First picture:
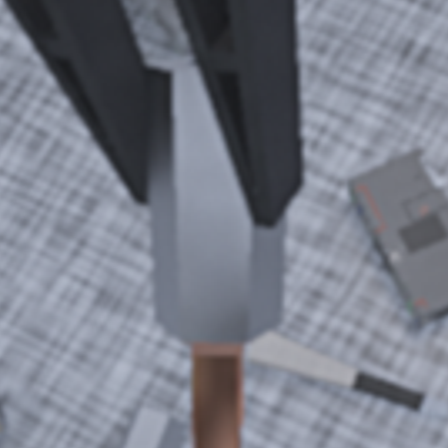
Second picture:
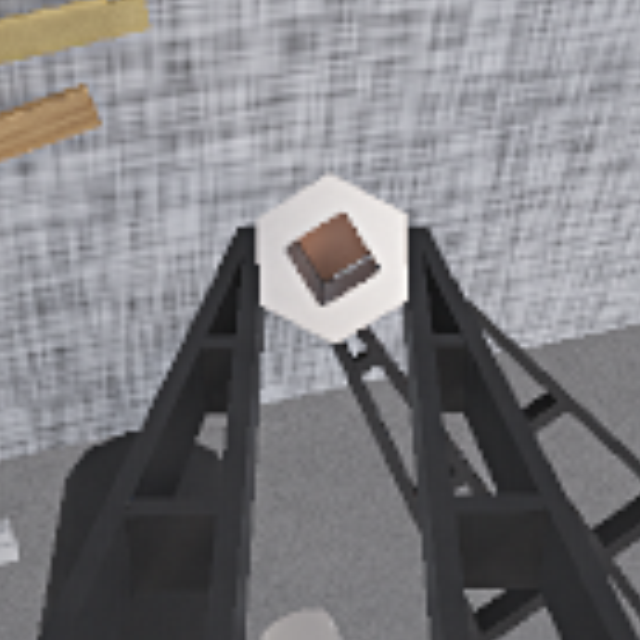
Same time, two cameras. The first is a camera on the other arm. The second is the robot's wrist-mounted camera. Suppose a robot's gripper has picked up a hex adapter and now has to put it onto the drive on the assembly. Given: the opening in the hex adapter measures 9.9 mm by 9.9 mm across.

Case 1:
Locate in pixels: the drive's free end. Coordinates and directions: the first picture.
(217, 345)
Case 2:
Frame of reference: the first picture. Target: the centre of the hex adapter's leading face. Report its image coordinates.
(218, 323)
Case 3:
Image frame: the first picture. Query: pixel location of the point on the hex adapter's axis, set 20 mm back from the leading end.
(218, 209)
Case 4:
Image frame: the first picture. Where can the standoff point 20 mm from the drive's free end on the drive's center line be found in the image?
(218, 234)
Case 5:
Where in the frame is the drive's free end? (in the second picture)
(332, 244)
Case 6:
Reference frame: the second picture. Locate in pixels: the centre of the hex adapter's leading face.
(332, 245)
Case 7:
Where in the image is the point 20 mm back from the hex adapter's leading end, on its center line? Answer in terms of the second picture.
(332, 251)
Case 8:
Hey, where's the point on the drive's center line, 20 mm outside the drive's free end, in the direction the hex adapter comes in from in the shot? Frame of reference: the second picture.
(332, 249)
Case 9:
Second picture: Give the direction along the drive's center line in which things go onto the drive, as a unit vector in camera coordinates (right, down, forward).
[0.00, -0.07, 1.00]
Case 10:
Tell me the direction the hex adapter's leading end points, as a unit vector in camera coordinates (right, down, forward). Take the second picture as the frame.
[0.00, -0.07, 1.00]
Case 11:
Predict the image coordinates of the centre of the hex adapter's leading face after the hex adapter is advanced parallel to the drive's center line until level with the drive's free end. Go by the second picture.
(332, 244)
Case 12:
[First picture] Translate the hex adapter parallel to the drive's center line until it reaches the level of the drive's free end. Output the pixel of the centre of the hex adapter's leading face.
(217, 345)
